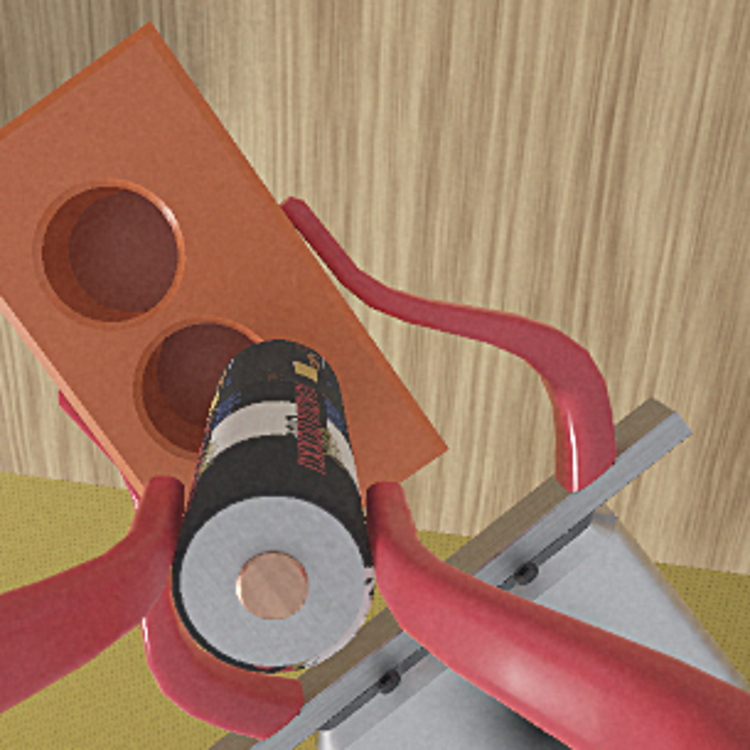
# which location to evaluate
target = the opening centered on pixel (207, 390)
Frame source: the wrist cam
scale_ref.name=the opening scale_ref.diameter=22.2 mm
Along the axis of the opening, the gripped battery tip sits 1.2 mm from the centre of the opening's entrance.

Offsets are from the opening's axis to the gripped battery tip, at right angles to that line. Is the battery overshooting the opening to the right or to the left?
right
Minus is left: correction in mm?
-12 mm
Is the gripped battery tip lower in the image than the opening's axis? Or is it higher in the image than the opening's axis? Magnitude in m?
0.002 m lower
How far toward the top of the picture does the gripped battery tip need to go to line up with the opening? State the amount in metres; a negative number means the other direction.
0.002
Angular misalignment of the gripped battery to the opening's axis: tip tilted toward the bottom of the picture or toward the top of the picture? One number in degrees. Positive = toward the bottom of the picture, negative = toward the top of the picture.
-6.4
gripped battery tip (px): x=278, y=401
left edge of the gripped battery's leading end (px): x=214, y=401
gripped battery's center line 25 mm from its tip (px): x=276, y=447
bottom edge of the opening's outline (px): x=208, y=455
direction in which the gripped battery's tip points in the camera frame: [-0.04, -0.24, 0.97]
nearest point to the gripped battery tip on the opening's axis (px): x=207, y=391
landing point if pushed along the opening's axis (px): x=278, y=399
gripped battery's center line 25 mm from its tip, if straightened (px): x=277, y=428
